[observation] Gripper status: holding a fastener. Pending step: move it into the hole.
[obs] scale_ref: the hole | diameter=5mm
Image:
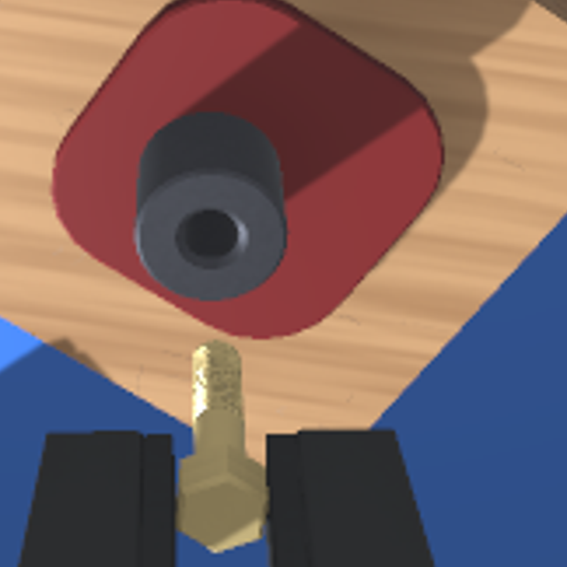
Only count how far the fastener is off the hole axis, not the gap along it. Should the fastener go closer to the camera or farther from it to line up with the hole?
Closer
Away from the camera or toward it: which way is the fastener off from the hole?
away
